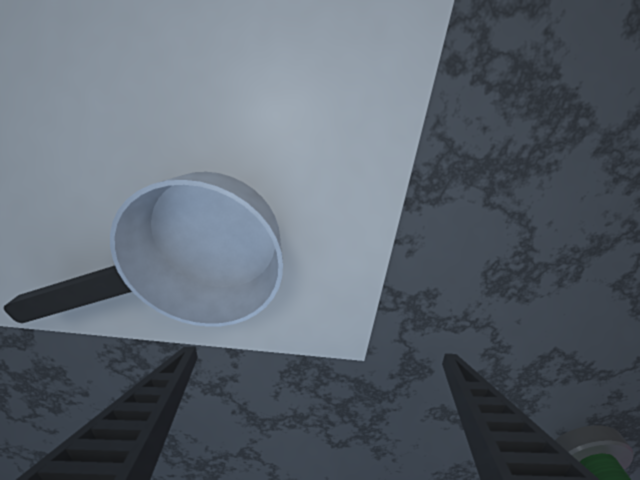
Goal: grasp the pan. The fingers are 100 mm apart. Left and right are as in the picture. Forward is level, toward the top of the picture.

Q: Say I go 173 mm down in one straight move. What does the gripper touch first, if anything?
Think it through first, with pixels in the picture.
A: Path of the gripper's tip: (319, 355) to (323, 199)
Height above the table: 167 mm to -6 mm
After 137 mm, a finger hits the pan at (257, 211).
Answer: The pan
